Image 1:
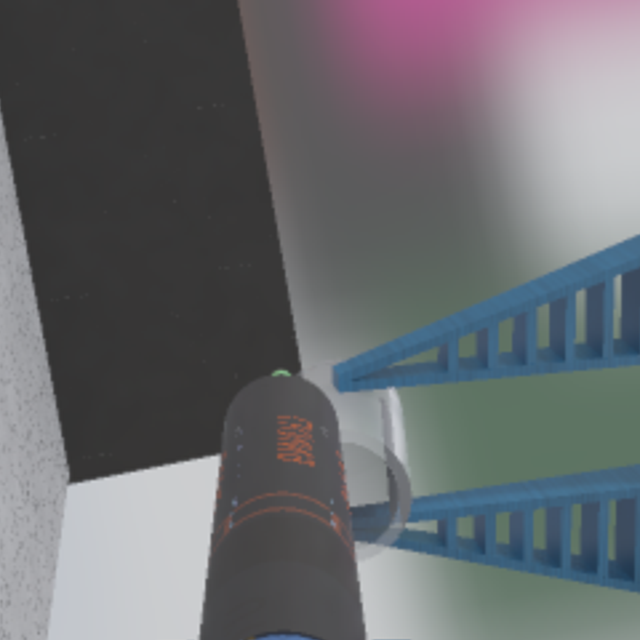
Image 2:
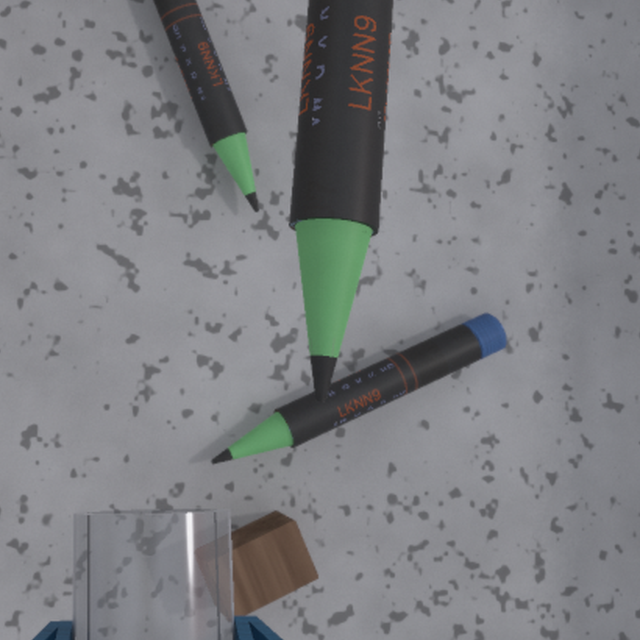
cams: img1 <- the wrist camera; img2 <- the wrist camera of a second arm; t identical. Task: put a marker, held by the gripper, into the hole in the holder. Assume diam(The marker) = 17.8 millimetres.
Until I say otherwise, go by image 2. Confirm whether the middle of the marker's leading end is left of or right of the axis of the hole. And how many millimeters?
31.7 mm right
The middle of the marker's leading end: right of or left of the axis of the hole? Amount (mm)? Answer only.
31.7 mm right
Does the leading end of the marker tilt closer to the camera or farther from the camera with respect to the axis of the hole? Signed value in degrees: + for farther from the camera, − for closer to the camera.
1
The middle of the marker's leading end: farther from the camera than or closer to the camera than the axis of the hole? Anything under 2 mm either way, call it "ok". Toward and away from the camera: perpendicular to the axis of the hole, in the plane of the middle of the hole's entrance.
farther
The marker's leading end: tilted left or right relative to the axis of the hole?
left
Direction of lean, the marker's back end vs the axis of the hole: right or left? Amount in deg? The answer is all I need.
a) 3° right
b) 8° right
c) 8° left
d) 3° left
b
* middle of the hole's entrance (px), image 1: [339, 497]
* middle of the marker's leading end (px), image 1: [281, 373]
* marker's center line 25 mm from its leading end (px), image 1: [281, 413]
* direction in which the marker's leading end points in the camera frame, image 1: [-0.01, -0.02, 1.00]
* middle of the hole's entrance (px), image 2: [151, 511]
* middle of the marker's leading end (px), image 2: [320, 401]
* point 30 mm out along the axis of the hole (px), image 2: [149, 341]
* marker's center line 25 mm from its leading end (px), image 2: [329, 275]
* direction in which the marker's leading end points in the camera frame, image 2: [-0.11, 0.97, -0.22]
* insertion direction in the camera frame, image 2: [0.02, 0.97, -0.26]
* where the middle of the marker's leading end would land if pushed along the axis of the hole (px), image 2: [326, 505]
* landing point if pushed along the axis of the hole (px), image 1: [284, 334]
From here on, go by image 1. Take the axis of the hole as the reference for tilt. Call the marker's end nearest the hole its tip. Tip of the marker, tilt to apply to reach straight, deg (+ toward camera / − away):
8°
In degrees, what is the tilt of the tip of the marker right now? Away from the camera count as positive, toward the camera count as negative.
+8°
